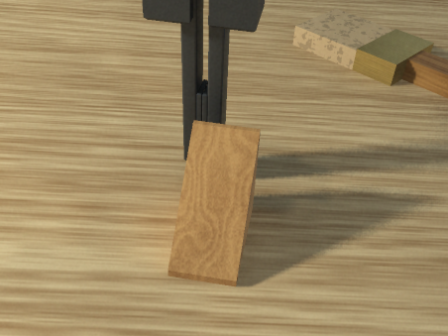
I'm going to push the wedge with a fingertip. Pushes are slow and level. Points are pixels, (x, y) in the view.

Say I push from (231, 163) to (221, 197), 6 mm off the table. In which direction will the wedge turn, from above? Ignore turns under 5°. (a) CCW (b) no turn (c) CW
b
